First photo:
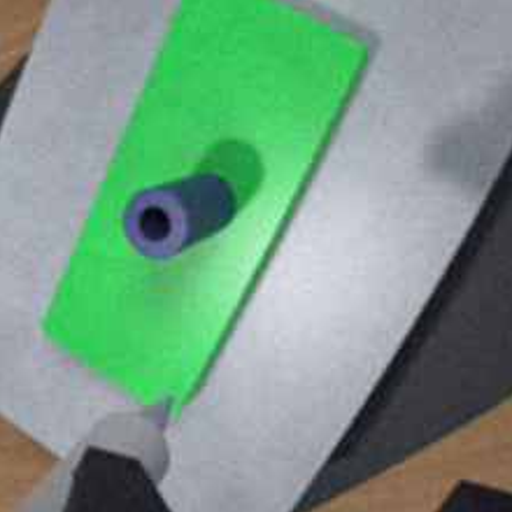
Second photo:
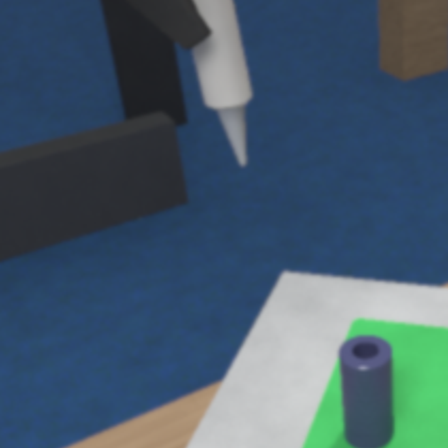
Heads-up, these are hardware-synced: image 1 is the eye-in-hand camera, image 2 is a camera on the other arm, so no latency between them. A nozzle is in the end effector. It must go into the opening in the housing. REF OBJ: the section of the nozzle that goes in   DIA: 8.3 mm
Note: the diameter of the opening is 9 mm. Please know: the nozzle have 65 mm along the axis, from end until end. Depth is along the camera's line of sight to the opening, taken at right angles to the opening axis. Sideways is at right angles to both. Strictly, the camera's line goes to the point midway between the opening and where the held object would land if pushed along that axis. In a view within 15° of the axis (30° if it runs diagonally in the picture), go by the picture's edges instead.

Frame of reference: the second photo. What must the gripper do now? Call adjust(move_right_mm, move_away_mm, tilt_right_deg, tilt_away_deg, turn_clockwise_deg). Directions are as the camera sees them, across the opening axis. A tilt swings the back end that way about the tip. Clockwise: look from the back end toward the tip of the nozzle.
adjust(32.6, -13.8, 5, -3, 0)
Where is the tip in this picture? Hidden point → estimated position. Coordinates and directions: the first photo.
(169, 398)
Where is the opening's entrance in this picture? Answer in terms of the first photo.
(154, 223)
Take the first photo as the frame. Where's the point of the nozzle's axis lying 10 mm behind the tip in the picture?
(150, 423)
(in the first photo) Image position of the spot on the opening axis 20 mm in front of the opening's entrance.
(119, 237)
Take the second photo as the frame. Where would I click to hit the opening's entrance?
(365, 350)
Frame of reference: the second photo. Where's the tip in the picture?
(243, 163)
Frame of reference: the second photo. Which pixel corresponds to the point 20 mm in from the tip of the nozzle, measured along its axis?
(228, 98)
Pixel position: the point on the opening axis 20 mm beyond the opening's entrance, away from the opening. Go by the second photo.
(363, 300)
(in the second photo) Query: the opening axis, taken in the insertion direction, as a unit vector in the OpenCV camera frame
[0.01, 0.82, 0.58]
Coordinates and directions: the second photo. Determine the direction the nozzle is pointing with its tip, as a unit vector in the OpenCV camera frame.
[0.10, 0.83, 0.55]
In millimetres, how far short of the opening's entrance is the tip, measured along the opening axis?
63.3 mm
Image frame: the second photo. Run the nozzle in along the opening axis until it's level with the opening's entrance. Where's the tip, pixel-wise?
(265, 334)
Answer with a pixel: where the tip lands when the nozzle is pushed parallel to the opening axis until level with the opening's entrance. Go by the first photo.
(272, 307)
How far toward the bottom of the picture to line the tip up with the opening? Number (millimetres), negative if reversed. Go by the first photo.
-31.8
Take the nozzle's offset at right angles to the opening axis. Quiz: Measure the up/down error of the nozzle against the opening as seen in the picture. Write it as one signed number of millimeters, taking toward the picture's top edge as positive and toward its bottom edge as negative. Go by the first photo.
-31.8 mm
